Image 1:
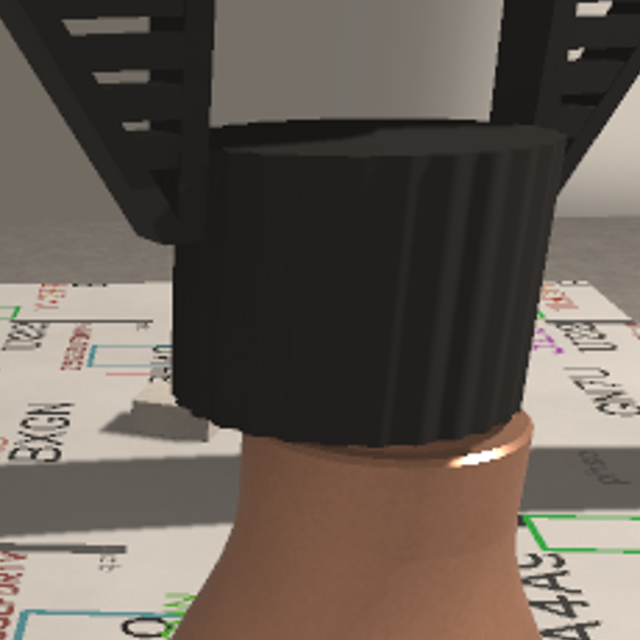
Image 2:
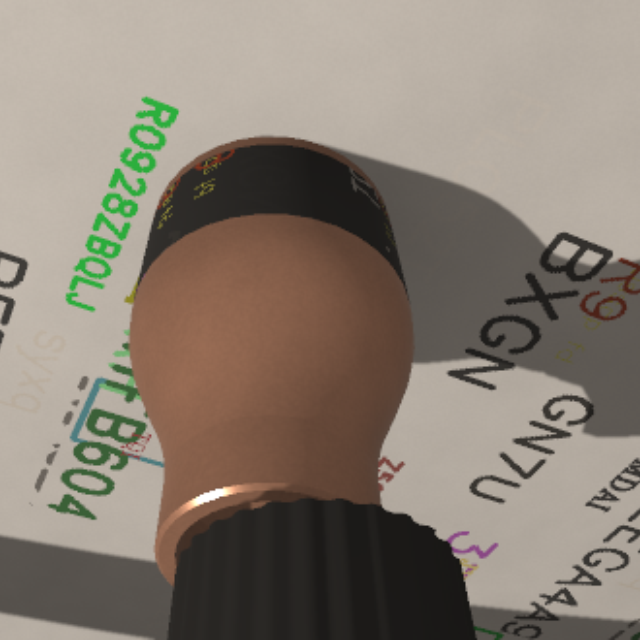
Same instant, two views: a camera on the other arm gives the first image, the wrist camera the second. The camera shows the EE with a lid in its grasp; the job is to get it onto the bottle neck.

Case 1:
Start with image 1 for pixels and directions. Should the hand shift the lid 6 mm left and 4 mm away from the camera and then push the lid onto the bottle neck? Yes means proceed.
No. That move goes the wrong way. Move the lid 6 mm right and 4 mm away from the camera. Then guide it straight on.
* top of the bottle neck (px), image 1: [385, 410]
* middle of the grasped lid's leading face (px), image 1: [341, 391]
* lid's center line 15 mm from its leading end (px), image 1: [352, 268]
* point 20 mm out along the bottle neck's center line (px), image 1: [404, 250]
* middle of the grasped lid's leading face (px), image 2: [317, 583]
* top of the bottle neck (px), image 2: [270, 561]
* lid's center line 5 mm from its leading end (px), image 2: [319, 618]
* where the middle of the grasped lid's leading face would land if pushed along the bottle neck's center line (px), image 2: [316, 560]
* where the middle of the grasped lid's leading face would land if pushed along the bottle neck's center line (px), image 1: [338, 418]
